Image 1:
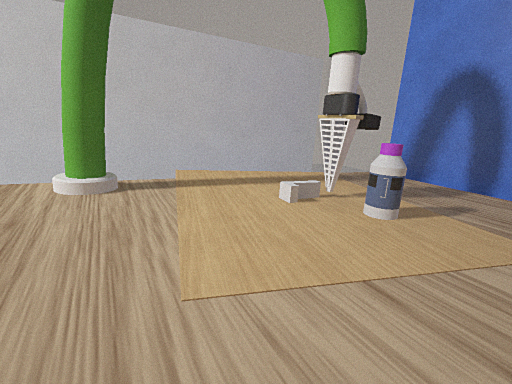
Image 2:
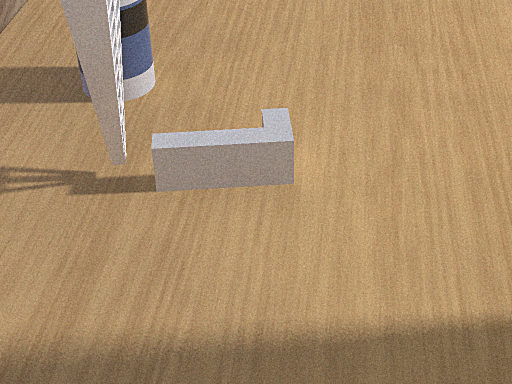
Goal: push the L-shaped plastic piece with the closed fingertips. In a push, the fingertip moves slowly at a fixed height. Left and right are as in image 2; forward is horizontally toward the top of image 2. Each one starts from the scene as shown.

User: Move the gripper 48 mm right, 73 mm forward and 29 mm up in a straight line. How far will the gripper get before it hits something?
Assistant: All the way

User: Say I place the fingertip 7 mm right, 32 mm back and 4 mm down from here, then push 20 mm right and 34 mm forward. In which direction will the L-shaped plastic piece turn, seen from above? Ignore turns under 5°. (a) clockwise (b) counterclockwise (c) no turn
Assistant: a

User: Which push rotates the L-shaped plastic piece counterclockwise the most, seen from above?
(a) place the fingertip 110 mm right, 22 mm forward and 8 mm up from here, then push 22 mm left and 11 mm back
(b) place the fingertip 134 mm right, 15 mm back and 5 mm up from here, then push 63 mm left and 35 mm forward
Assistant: (b)

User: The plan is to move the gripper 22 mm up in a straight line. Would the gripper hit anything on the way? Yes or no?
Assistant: No

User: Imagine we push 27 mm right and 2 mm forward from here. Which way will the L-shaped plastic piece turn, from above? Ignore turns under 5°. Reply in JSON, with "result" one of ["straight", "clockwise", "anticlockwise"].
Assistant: {"result": "straight"}

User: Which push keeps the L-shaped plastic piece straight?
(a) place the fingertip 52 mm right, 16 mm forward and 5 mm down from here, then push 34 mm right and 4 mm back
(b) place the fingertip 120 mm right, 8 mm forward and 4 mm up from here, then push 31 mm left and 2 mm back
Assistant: (b)
